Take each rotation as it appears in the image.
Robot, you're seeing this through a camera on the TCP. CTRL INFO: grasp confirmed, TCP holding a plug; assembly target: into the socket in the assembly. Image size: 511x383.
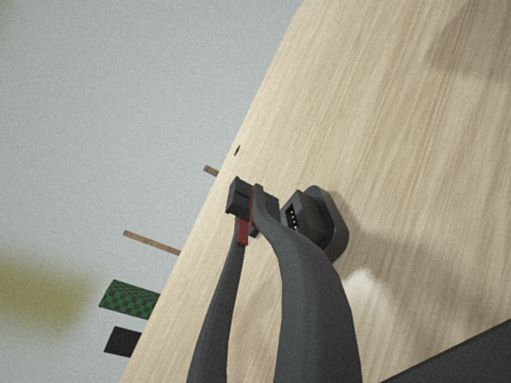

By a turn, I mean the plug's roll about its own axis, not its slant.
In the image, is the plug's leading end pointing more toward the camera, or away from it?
away
